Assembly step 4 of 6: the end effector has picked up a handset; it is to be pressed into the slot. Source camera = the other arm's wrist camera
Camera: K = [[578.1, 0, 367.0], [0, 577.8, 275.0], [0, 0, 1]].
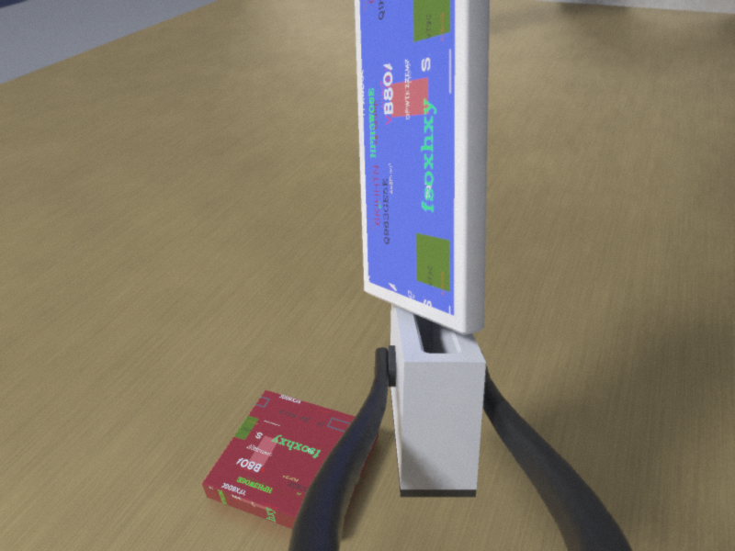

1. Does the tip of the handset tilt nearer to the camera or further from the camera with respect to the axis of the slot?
nearer

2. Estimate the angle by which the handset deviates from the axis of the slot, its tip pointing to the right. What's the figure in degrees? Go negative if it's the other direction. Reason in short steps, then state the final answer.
Tip at (417, 310)
50 mm back along its center line: (415, 147)
If it were straight, that would be at (422, 148)
The difference has a component of 7.7 px to the left
At about 3.44 px/mm, that's 7.7 / 3.44 = 2.2 mm
Its rear end leans asin(2.2 / 50) = 3° that way, so its tip points to the right
Answer: 3

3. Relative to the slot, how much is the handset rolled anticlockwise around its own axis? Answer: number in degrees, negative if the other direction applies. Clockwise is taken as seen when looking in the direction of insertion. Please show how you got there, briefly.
Across its tip, its midline runs from (409, 311) to (424, 308)
Matched to the slot, that would run from (408, 310) to (426, 310)
So it's rolled about 29° anticlockwise
Answer: 29
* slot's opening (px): (430, 314)
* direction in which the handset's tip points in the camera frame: [0.03, 0.97, 0.23]
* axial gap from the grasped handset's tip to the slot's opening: 2.2 mm
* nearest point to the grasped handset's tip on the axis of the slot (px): (430, 308)
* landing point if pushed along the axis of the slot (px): (417, 316)
